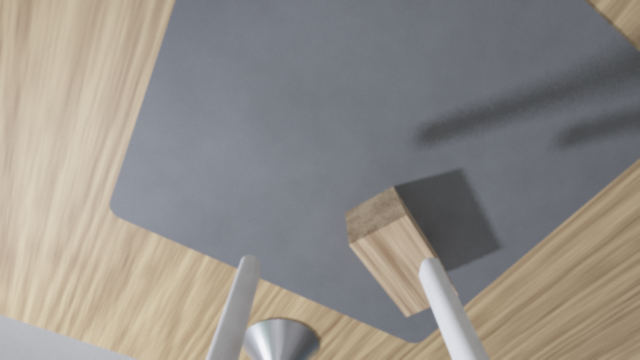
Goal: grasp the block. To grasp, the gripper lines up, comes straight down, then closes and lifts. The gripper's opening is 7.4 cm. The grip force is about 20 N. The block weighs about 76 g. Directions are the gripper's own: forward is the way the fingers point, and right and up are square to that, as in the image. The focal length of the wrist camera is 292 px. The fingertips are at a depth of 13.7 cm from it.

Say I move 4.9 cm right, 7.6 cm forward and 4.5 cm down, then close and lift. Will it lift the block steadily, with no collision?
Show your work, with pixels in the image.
Open fingertips: (347, 240) and (443, 241)
Their height above the table: 0.7 cm
Way in: clear.
The fingers overlap it by 3.1 cm from their tips.
Width at the pads: 5.5 cm
Once gripped, the pads press on it about 20° from head-on.
Weight: about 76 g
Center of mass: (399, 252), 0.1 cm horizontally from the middle of where it's gripped
The pads can hold that.
Answer: Yes
